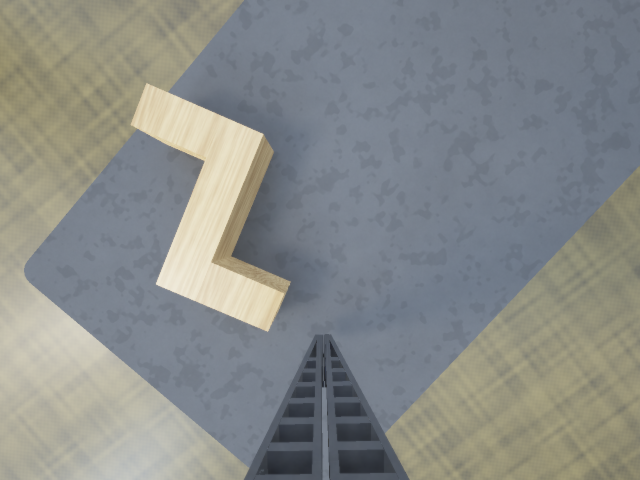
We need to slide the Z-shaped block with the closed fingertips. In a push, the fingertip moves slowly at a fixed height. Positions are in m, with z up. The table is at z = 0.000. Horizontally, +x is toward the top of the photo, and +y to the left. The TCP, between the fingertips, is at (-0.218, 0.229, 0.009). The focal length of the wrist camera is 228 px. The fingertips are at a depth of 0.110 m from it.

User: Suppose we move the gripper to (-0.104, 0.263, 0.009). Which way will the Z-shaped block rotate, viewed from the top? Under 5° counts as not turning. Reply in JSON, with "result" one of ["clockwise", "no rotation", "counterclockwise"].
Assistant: {"result": "counterclockwise"}

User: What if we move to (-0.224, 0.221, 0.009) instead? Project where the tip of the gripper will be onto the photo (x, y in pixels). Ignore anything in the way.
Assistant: (340, 355)

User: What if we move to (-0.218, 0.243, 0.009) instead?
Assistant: (294, 342)
